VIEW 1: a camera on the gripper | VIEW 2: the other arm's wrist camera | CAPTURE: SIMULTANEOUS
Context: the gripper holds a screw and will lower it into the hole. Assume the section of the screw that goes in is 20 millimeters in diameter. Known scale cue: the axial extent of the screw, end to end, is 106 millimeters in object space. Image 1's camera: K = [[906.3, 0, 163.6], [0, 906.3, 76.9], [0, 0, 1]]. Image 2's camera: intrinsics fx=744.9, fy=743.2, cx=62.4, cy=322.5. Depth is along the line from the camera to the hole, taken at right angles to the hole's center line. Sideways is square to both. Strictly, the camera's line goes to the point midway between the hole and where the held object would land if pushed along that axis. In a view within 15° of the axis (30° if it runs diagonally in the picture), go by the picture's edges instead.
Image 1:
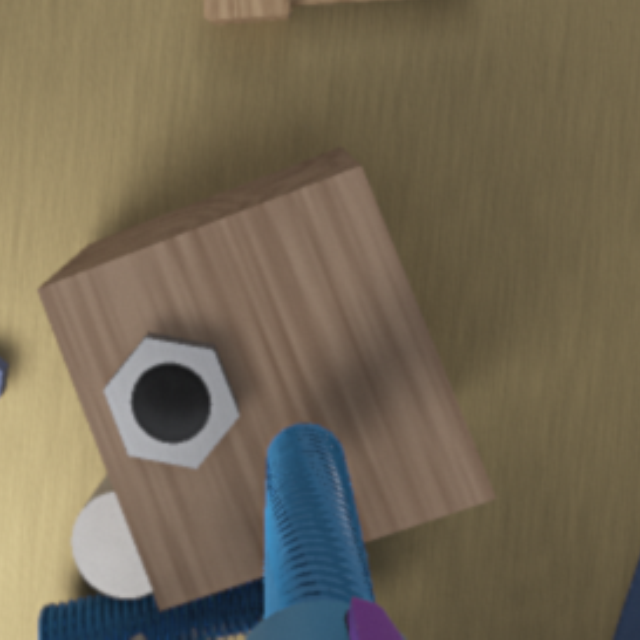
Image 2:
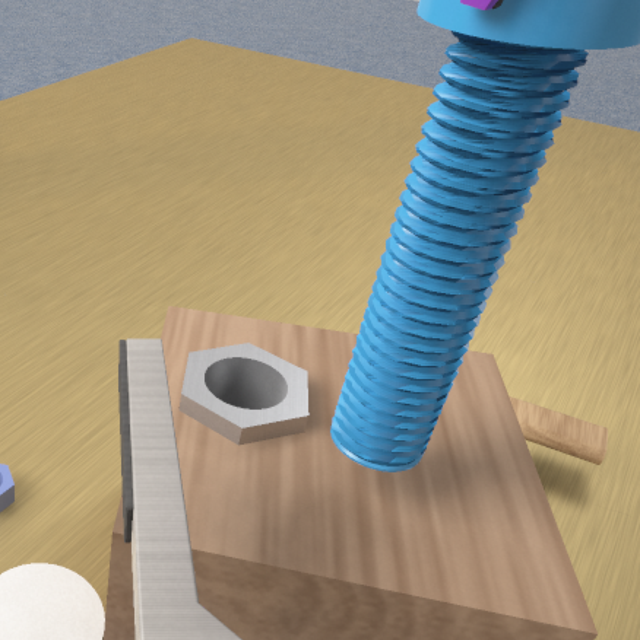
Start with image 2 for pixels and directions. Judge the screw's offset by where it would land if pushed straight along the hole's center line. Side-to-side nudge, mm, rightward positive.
-31.4 mm
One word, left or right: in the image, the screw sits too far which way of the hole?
right
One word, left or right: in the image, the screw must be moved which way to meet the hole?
left
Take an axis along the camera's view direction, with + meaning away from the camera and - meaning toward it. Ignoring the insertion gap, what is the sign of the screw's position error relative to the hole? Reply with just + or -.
-
